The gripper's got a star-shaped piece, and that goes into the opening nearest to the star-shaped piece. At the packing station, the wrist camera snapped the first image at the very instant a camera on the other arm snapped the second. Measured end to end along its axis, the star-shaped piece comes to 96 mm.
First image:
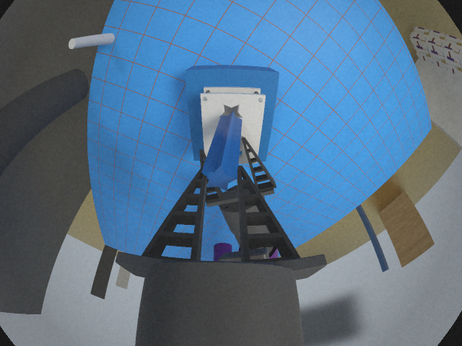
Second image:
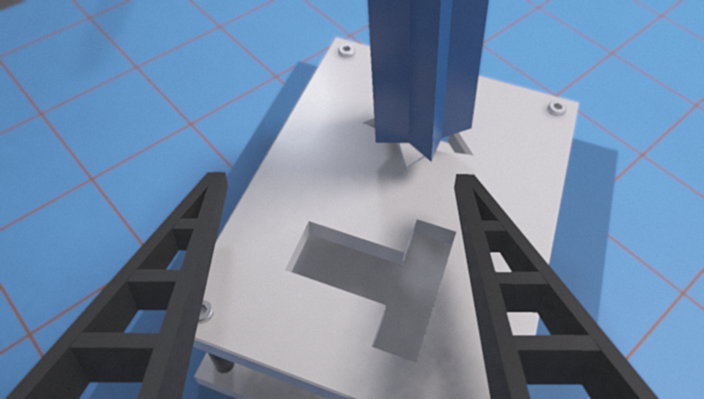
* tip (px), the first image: [231, 120]
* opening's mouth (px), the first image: [230, 114]
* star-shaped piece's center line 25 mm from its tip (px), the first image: [228, 130]
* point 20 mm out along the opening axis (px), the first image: [231, 121]
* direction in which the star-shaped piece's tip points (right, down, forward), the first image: [0.11, -0.66, 0.74]
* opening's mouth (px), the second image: [422, 125]
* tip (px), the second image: [420, 124]
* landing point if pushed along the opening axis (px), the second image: [417, 139]
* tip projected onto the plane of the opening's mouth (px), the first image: [230, 118]
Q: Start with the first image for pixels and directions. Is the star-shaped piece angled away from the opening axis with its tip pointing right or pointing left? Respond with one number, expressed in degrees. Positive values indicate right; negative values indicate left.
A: 6
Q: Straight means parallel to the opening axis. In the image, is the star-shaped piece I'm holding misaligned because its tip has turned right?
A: Yes
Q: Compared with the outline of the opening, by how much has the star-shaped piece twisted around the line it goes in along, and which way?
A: Anticlockwise, 28°.
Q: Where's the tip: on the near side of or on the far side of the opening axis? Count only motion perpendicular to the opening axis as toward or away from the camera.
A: far side
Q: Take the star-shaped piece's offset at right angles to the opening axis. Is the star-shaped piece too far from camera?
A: Yes
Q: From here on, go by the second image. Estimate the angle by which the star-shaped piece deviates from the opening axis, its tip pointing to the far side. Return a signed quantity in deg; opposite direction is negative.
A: -1
